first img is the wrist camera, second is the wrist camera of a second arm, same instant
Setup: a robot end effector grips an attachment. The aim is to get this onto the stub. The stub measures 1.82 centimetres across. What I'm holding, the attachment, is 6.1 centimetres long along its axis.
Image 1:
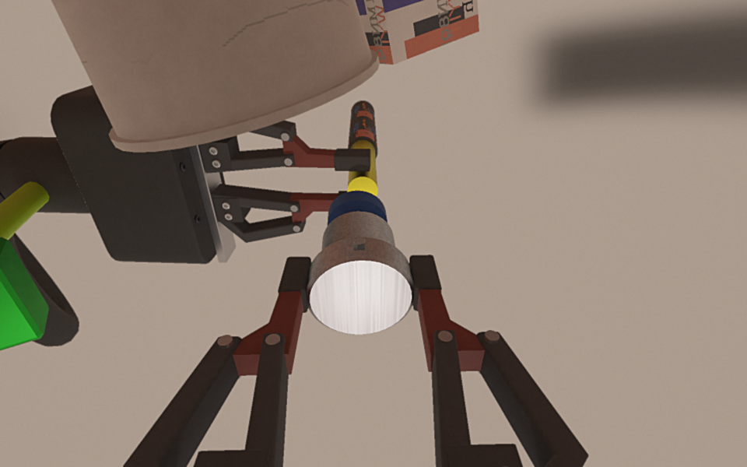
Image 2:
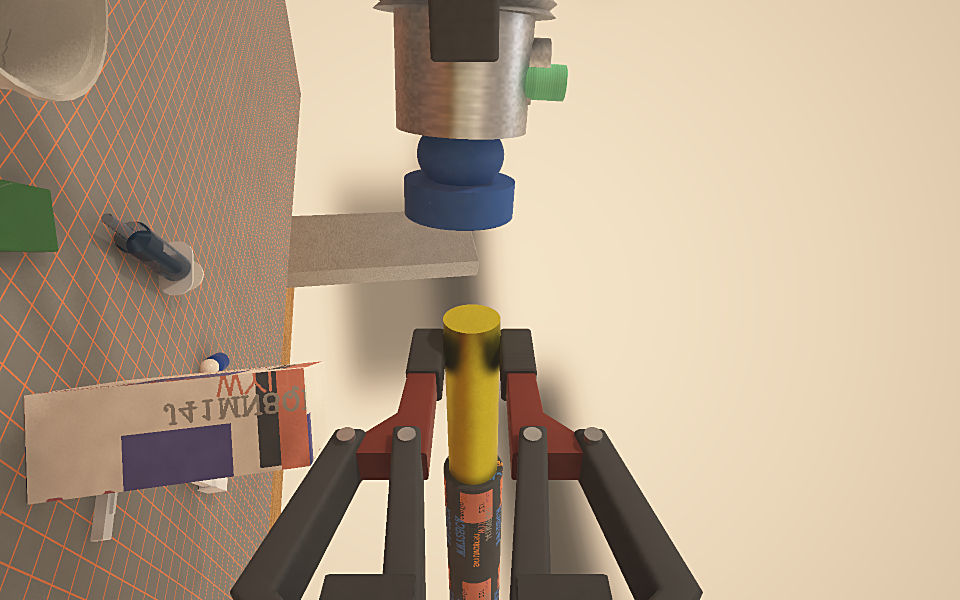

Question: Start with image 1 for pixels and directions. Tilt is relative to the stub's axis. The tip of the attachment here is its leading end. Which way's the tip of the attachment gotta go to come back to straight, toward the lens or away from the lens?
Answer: Away

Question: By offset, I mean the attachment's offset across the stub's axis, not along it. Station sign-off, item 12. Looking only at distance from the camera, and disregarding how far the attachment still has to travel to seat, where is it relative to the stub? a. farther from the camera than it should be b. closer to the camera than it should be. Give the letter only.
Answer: b

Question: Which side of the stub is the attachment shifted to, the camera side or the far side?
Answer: The camera side, 3.2 mm.

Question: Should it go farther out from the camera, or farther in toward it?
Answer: Farther out from the camera, 3.2 mm.

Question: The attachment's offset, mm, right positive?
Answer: -2.8 mm

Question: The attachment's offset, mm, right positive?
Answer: -2.8 mm

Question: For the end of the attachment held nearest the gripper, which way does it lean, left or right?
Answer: right

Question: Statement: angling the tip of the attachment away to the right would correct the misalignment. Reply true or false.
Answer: true

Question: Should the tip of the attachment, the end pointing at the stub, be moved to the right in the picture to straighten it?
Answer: Yes
